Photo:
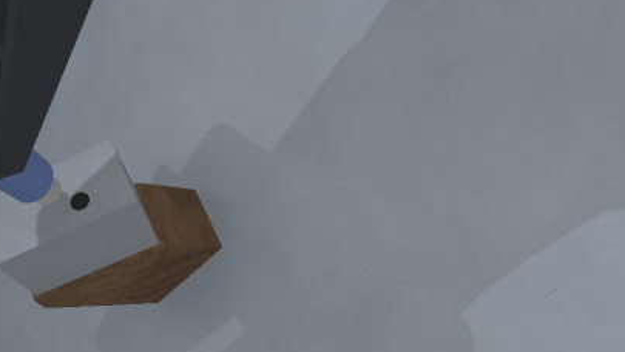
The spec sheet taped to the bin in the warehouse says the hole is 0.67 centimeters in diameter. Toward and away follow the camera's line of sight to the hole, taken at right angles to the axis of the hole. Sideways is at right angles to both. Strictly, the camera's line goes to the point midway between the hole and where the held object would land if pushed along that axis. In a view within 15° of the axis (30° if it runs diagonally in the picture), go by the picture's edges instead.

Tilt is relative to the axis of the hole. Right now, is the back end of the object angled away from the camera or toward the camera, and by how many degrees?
Toward the camera, 8 degrees
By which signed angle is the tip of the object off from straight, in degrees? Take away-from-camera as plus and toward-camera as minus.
+8°
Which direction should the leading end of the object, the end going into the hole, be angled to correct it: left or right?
left
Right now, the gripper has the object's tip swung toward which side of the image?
Right
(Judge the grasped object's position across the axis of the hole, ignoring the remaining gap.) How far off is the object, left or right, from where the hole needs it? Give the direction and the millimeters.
5.7 mm left
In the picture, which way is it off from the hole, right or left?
left
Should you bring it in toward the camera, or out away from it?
In toward the camera
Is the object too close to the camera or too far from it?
Too far
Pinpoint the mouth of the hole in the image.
[79, 201]
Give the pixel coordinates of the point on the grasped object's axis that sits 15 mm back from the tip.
[32, 180]
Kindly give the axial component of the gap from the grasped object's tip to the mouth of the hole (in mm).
1.7
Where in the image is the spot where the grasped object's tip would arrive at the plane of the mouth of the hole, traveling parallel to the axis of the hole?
[54, 196]
